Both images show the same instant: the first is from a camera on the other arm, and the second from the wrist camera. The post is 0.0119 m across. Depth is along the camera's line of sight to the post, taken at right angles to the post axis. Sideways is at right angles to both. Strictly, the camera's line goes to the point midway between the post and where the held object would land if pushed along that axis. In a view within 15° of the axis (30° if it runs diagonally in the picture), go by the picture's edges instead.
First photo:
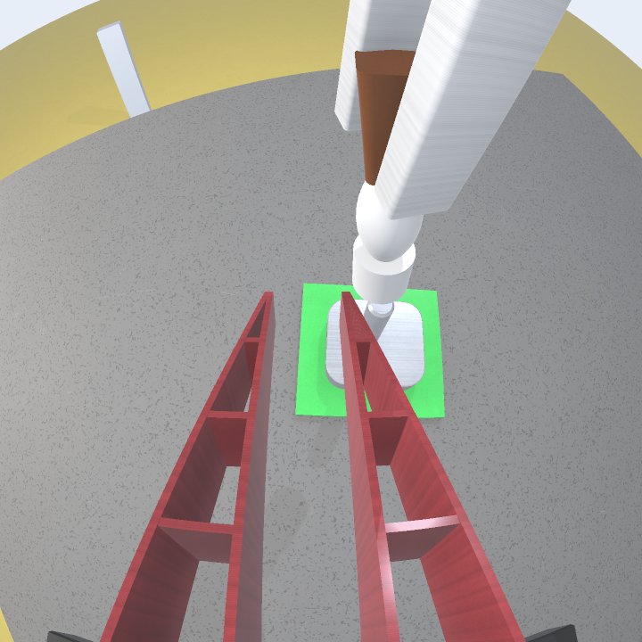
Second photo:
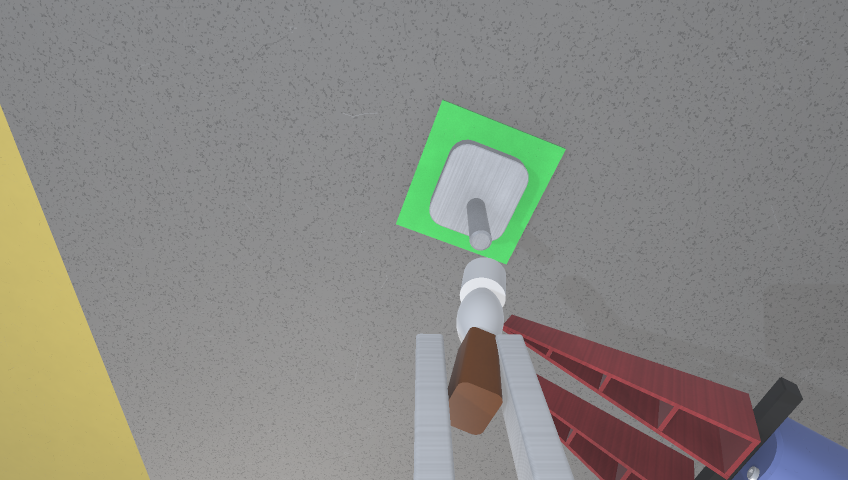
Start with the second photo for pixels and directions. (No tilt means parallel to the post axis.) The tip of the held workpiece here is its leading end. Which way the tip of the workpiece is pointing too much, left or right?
It points too much to the right.

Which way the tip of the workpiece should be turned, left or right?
It should be turned to the left.

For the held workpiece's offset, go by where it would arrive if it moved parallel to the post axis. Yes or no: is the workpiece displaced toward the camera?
No
